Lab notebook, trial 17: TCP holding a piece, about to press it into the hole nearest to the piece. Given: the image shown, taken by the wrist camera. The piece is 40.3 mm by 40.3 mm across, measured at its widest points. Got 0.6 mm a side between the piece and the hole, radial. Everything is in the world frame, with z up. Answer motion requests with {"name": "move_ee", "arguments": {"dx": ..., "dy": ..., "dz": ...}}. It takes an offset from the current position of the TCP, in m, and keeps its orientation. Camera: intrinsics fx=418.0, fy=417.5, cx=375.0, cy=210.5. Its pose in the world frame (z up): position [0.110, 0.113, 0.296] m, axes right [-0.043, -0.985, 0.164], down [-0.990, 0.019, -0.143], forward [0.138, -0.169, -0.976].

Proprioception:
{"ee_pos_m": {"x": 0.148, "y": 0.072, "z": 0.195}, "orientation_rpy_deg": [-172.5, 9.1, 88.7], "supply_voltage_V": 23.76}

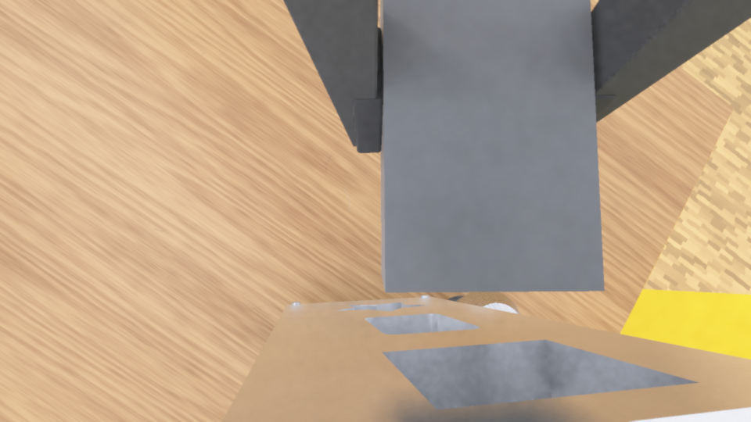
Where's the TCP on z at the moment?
0.195 m

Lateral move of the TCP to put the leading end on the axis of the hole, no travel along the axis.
{"name": "move_ee", "arguments": {"dx": 0.000, "dy": 0.000, "dz": 0.015}}

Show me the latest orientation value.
[-172.5, 9.1, 88.7]
